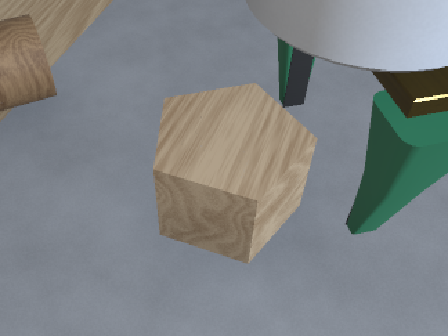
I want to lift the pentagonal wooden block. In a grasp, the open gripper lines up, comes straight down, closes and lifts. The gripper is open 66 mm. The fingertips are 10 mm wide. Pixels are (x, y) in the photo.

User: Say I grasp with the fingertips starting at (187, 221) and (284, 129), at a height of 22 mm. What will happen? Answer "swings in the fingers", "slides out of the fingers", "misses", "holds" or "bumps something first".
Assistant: holds
